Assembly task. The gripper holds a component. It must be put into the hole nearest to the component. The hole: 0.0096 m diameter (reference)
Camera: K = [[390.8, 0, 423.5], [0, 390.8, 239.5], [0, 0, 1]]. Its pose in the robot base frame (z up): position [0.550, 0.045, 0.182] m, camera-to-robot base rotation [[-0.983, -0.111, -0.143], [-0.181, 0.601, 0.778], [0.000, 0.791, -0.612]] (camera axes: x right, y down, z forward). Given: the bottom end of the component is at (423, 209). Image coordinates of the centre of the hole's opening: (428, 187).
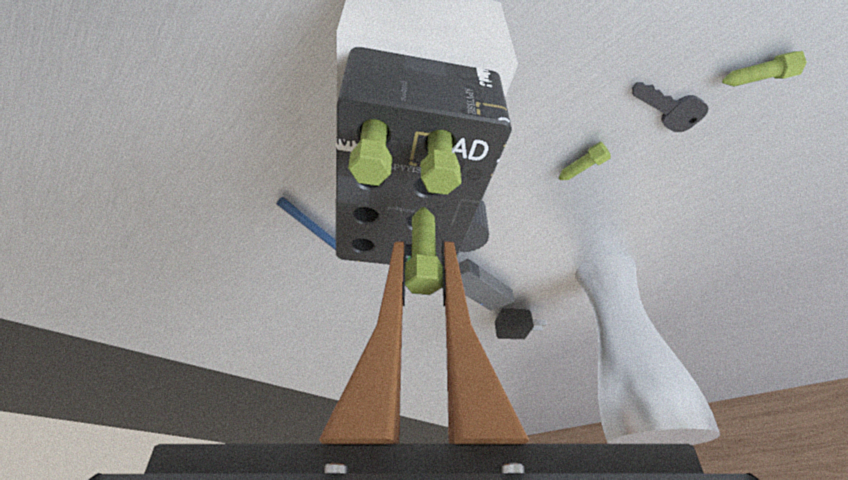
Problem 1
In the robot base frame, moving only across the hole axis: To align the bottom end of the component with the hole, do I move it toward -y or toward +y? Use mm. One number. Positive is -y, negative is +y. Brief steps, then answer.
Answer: Move to the right ≈ 1.7 mm, along [-0.98, -0.19, 0.00]
Move away from the viewer ≈ 0.1 mm, along [-0.19, 0.98, 0.00]
y: 1.7 × -0.19 + 0.1 × 0.98 = -0.2 mm
Answer: +0.2
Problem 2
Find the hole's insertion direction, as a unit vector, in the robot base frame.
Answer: [0.00, 0.00, -1.00]
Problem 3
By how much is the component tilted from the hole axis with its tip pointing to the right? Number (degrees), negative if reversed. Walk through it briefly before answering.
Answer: Tip at (423, 209)
30 mm back along its center line: (423, 284)
If it were straight, that would be at (423, 284)
The difference has a component of 0.8 px to the right
At about 3.37 px/mm, that's 0.8 / 3.37 = 0.2 mm
Its rear end leans asin(0.2 / 30) = 0° that way
Answer: 0
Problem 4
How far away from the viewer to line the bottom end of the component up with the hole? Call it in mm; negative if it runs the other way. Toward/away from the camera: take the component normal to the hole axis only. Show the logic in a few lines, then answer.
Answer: Tip at (423, 209), hole at (428, 187)
Gap along the axis ≈ 10.7 mm
Pushed straight in, it lands at (423, 187)
Its miss has a component of 0.2 px toward the viewer
Scale that way ≈ 1.99 px/mm
Offset = 0.2 / 1.99 = 0.1 mm
Answer: +0.1
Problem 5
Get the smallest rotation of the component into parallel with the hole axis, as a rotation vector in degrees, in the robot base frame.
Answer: [0, 0, 0]
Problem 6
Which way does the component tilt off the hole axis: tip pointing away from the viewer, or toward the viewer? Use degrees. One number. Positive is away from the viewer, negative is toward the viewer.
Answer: 0
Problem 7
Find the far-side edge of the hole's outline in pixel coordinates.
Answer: (428, 196)
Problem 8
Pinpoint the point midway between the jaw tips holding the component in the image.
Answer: (423, 247)
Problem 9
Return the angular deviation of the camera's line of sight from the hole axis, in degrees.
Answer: 45
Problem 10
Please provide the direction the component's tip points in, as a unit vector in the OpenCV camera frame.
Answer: [-0.01, -0.79, 0.61]
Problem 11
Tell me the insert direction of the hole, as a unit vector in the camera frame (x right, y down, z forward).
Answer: [0.00, -0.79, 0.61]
